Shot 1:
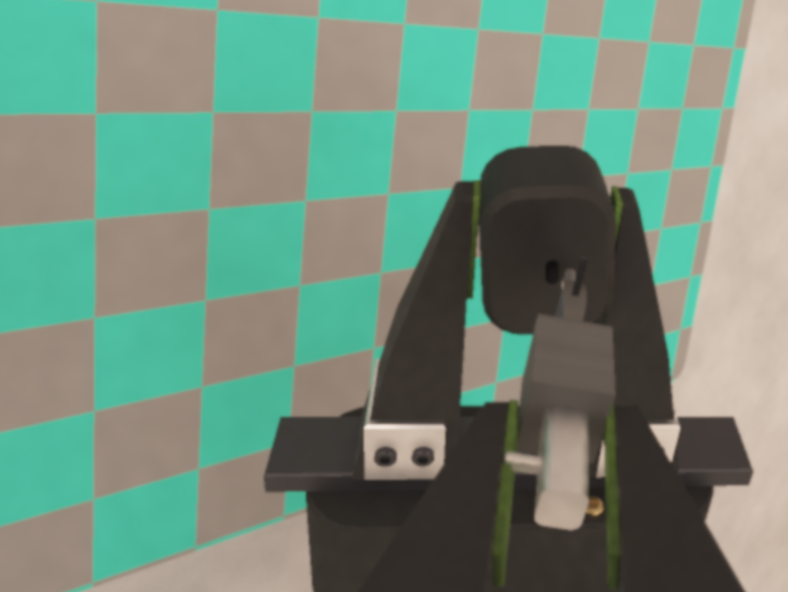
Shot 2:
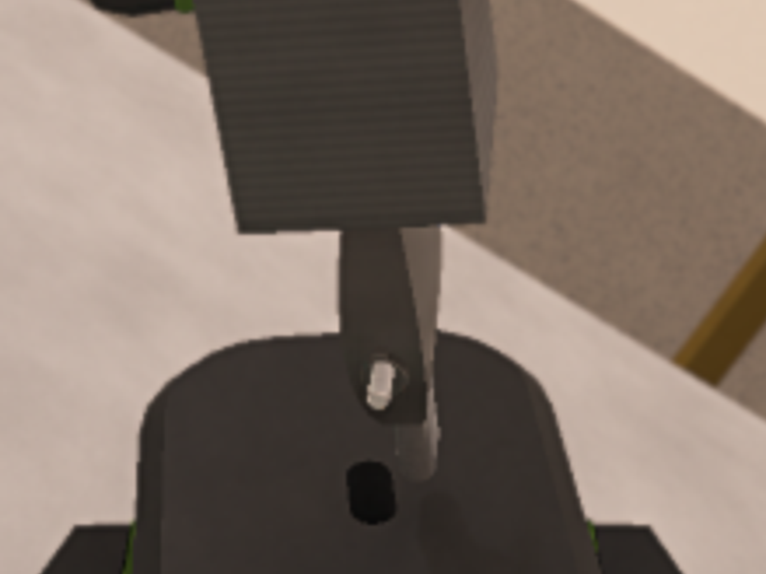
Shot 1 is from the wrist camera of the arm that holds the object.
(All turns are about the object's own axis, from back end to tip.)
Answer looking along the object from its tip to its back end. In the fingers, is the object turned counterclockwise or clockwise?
counterclockwise
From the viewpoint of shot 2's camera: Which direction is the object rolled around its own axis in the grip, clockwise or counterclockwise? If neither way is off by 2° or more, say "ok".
clockwise
